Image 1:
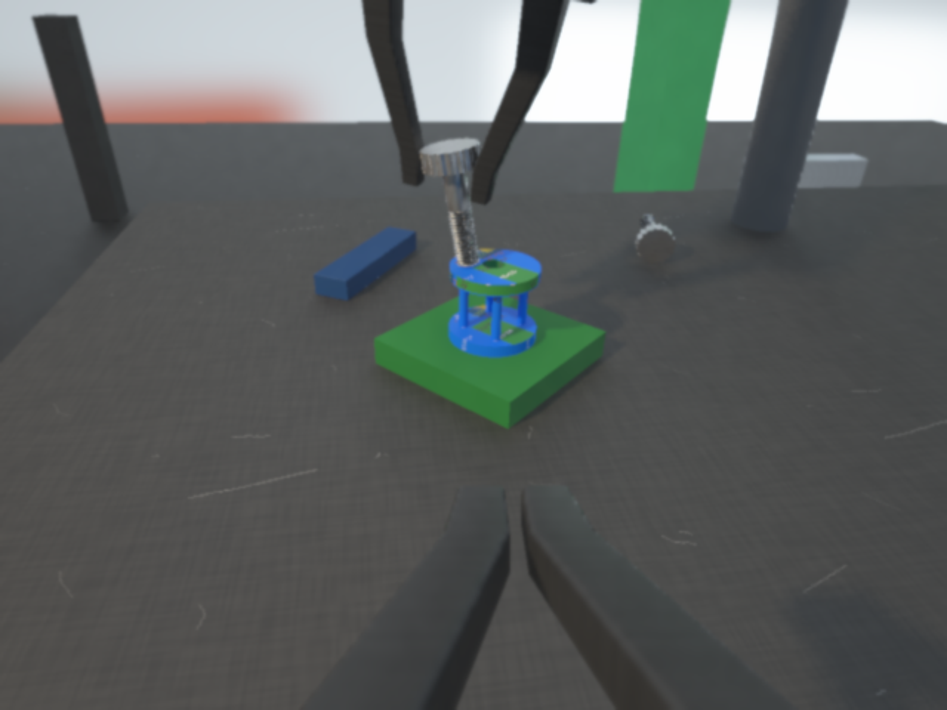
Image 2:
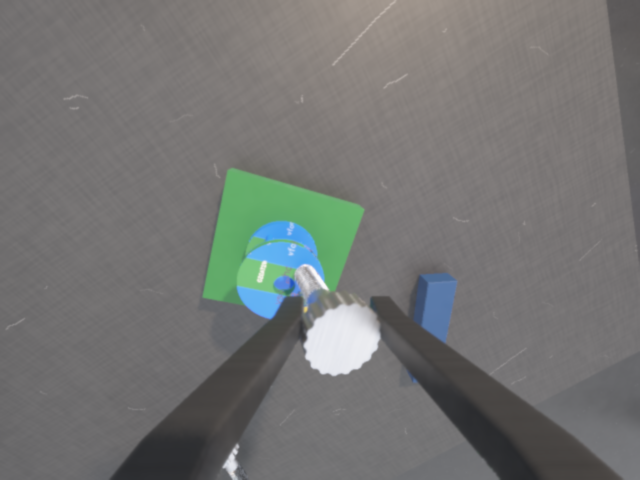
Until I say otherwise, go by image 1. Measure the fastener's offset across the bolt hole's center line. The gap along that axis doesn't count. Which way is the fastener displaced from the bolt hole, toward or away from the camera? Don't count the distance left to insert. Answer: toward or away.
toward
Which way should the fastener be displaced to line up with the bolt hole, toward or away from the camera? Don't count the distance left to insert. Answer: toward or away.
away
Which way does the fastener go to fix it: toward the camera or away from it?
Away from the camera, 2.6 mm.
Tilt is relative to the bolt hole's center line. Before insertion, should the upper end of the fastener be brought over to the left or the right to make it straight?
right
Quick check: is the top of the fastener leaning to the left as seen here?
Yes.
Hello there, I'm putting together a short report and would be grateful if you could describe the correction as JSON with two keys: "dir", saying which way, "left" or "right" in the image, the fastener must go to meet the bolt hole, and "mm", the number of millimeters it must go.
{"dir": "right", "mm": 13.4}
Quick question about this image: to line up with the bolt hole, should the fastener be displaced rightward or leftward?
It should be displaced rightward.
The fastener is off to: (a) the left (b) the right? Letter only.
a
